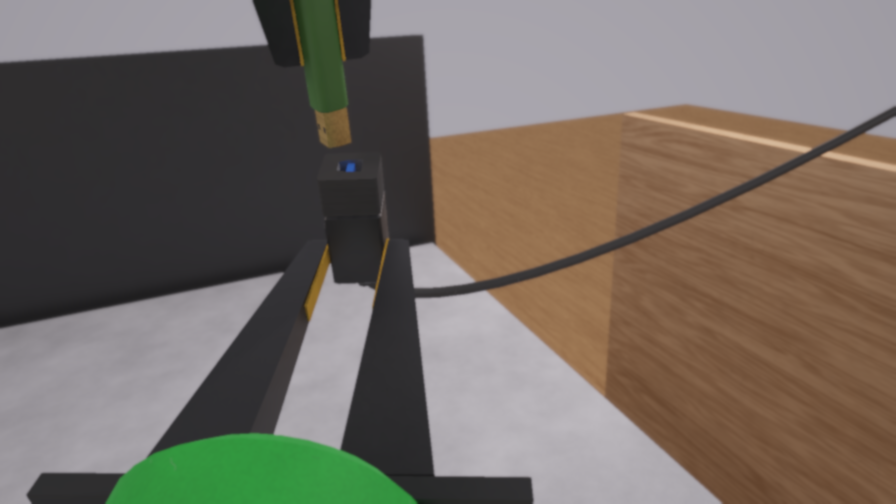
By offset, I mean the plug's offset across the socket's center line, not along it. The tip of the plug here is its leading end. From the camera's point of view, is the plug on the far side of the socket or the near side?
The far side
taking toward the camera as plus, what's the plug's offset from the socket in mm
-2.3 mm
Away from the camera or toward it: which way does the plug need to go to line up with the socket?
toward
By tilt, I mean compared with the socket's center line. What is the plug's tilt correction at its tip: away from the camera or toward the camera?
The tip needs 2° toward the camera.
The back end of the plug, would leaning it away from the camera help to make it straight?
Yes
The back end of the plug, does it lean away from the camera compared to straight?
No
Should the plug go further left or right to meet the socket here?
right
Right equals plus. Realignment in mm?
3.7 mm
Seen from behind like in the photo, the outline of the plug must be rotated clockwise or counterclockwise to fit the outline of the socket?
clockwise
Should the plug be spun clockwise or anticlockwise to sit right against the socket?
clockwise
